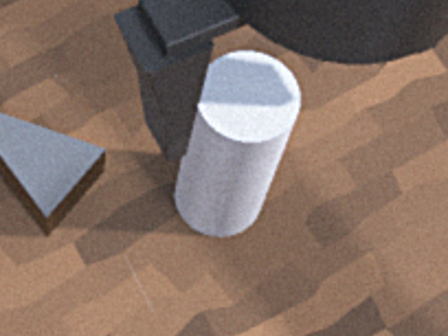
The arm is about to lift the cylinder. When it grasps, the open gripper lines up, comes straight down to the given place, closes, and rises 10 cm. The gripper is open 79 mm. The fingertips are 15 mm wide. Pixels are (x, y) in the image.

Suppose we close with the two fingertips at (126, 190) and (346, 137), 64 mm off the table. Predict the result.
It slips out as the fingers close.
